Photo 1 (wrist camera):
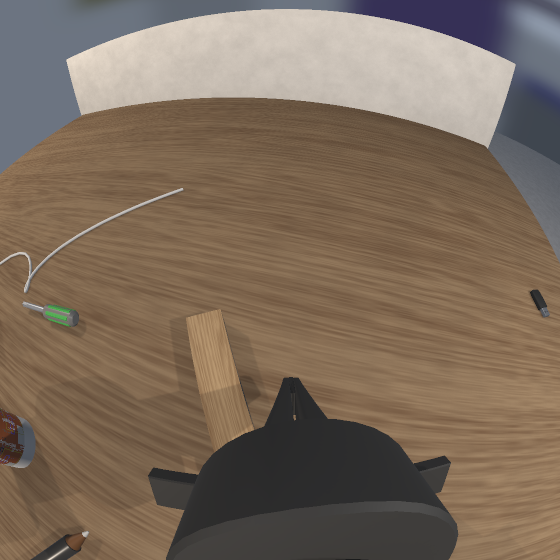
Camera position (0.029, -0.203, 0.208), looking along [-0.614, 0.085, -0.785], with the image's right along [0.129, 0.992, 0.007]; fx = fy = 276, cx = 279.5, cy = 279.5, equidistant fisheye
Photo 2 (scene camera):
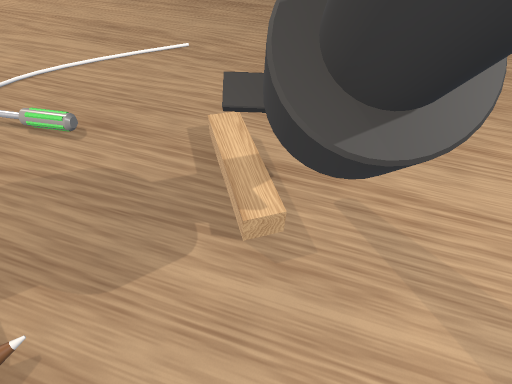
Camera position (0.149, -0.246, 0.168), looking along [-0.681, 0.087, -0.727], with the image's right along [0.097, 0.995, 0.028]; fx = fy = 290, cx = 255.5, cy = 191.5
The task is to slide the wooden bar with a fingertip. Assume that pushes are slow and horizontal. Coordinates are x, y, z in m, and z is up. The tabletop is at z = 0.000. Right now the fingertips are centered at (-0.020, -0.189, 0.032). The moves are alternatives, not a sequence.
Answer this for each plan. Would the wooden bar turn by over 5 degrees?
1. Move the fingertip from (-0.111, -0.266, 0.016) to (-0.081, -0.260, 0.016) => No.
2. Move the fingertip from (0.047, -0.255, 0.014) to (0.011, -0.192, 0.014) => Yes.
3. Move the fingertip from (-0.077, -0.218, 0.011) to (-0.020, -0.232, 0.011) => No.
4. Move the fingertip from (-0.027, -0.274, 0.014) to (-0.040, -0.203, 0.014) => Yes.
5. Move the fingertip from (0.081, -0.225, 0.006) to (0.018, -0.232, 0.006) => No.
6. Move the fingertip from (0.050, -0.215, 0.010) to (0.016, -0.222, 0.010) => No.
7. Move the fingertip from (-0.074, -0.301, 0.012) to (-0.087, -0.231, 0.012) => Yes.
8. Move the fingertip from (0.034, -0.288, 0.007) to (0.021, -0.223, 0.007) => Yes.
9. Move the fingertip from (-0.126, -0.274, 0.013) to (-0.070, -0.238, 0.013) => Yes.
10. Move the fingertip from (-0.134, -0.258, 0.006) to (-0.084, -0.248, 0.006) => No.
